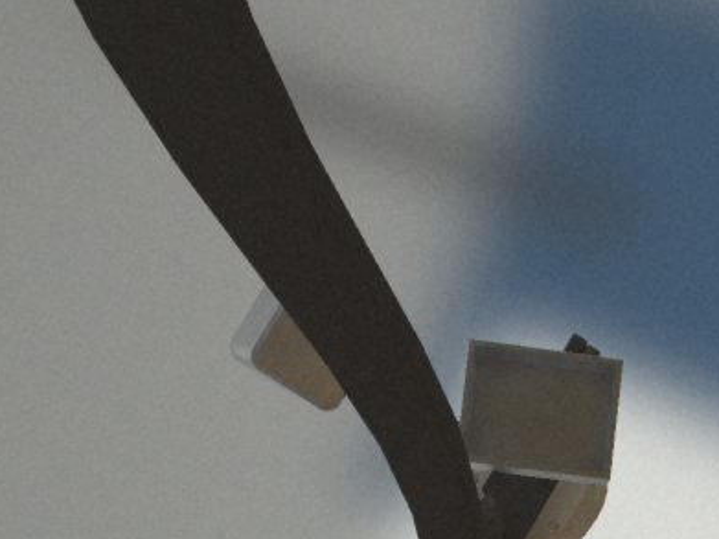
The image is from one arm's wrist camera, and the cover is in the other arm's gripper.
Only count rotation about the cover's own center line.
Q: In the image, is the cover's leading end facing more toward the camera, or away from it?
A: toward
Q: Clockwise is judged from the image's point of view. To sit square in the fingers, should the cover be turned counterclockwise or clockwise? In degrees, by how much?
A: clockwise, 24 degrees
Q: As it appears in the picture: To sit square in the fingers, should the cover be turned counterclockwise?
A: no
